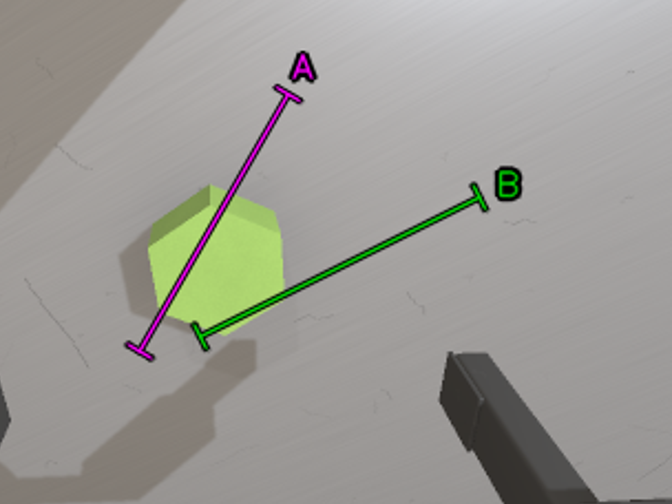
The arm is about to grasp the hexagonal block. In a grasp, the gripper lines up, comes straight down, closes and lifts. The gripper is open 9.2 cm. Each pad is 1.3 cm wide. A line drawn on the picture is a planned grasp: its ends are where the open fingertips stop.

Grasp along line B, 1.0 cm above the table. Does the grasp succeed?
No
